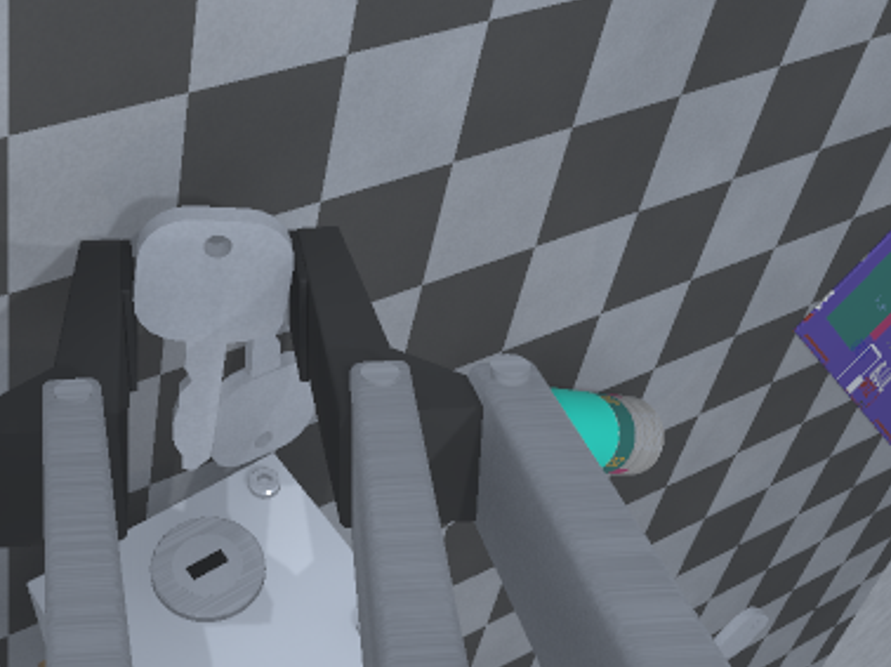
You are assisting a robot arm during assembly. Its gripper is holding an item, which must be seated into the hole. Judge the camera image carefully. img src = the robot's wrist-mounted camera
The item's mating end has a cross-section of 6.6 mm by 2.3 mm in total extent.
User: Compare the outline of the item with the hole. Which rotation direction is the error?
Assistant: Clockwise
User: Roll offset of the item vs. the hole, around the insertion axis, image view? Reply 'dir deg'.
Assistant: cw 28
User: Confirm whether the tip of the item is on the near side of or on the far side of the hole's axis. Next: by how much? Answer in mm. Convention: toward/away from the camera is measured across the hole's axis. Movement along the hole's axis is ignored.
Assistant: 0 mm
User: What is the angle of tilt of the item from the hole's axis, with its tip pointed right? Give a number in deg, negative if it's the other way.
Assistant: -10
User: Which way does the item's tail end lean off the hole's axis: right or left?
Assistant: right
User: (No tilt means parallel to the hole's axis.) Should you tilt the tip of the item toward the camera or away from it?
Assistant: away
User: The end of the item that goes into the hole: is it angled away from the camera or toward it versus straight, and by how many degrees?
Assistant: Toward the camera, 6°
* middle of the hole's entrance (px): (207, 564)
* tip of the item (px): (188, 464)
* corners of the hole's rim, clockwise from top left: (185, 568), (220, 548), (229, 561), (193, 580)
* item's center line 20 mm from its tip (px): (199, 373)
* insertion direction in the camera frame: [0.10, 0.72, 0.69]
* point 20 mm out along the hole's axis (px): (198, 498)
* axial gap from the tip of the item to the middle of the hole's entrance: 30 mm
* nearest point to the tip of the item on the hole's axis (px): (193, 461)
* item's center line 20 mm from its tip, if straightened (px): (177, 384)
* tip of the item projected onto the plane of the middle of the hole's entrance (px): (202, 567)
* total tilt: 12 degrees
